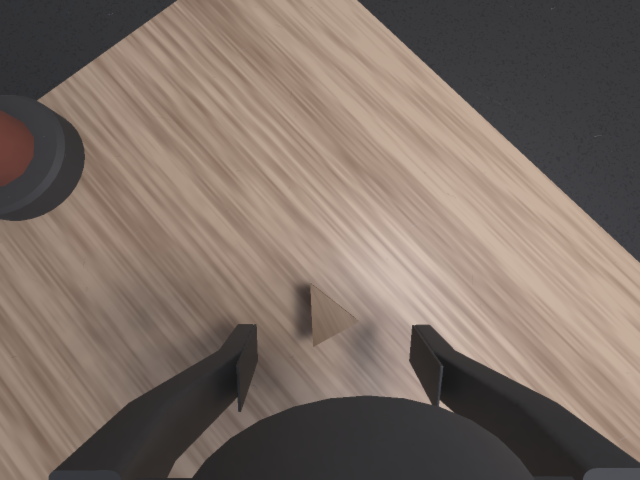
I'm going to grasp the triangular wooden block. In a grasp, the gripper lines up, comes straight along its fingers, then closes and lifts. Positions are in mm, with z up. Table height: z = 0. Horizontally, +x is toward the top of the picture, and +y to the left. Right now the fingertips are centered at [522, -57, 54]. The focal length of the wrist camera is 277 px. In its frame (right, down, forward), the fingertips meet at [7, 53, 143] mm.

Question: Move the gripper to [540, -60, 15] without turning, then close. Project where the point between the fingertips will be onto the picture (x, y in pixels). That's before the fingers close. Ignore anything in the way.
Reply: [334, 301]

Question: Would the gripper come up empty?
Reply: No
